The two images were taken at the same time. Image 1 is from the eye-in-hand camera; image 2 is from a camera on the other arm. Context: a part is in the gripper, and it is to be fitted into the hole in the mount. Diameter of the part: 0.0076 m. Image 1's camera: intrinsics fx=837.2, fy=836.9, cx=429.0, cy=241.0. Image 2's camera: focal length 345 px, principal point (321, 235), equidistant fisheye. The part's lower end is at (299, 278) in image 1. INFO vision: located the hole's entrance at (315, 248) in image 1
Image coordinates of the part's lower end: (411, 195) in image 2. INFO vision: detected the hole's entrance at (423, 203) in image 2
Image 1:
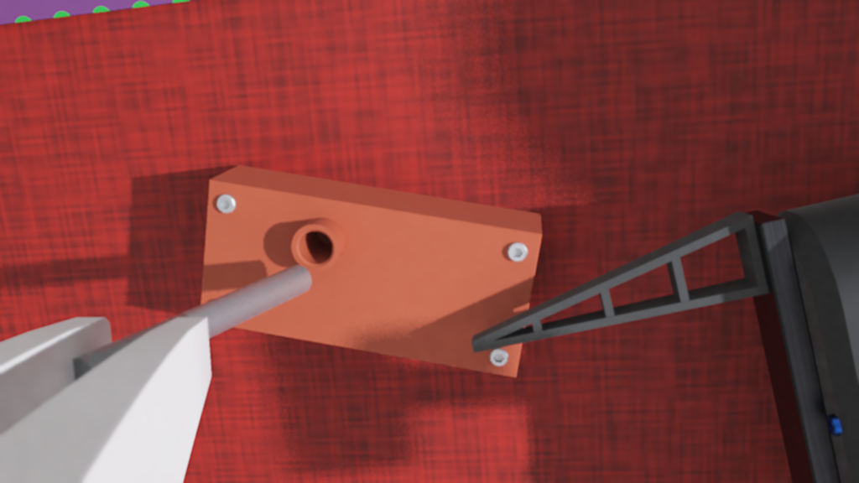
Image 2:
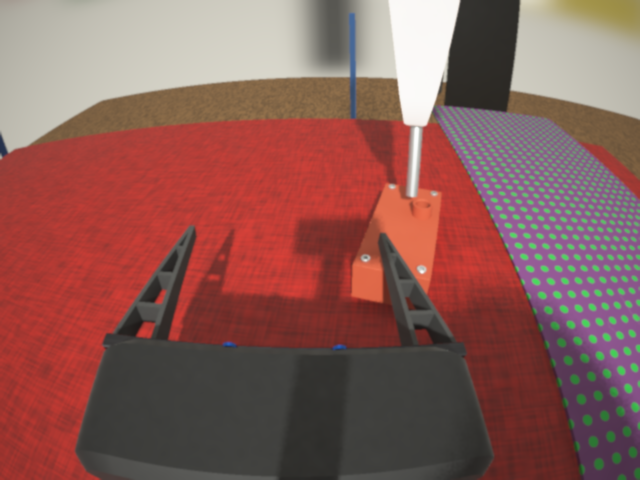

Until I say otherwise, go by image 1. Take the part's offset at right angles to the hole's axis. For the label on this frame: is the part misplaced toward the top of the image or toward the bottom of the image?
Bottom
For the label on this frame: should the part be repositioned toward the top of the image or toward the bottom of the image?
Top
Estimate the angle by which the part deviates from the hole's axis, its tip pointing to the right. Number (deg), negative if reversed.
21
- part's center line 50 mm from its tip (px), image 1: (157, 343)
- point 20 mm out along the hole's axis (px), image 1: (294, 269)
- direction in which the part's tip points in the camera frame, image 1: [0.46, -0.23, 0.86]
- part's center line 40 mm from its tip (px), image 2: (416, 131)
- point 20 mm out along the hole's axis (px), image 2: (427, 175)
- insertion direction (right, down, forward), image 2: [0.04, 0.79, 0.61]
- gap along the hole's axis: 2.8 mm
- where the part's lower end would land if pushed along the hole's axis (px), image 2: (410, 199)
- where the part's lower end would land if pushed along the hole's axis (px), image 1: (302, 275)
